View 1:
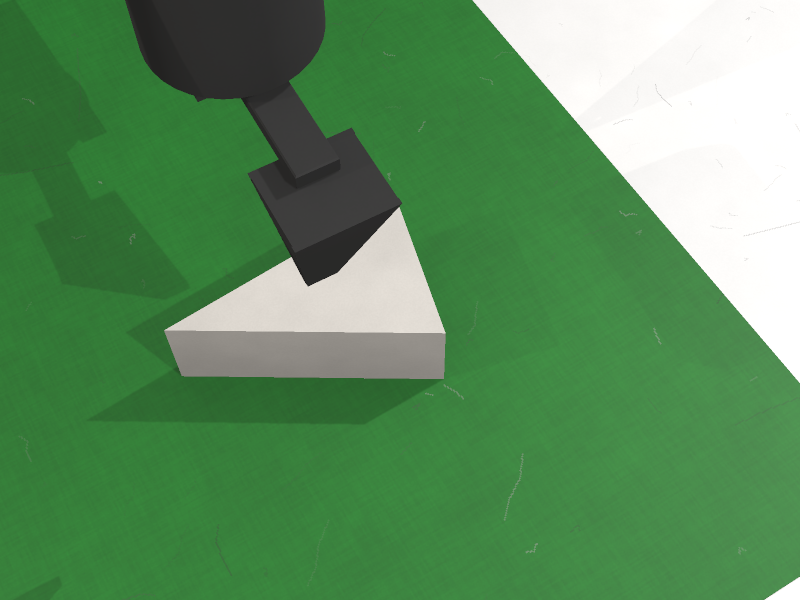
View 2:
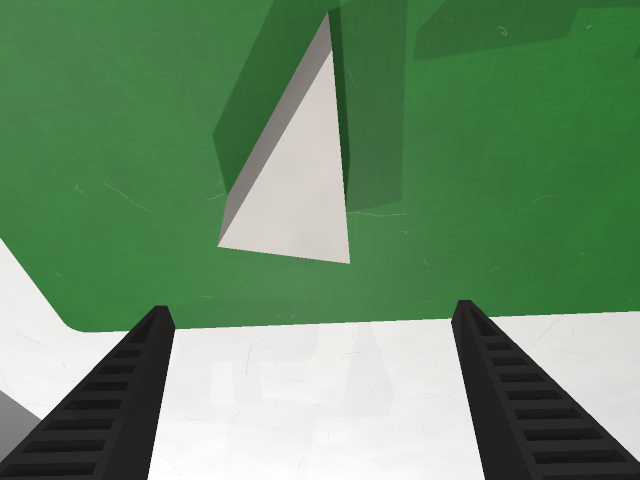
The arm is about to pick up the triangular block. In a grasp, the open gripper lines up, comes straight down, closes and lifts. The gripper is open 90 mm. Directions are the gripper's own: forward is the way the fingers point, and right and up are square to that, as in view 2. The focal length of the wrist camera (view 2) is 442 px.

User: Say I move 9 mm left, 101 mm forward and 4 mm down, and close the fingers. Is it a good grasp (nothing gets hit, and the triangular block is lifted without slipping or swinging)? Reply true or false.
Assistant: true
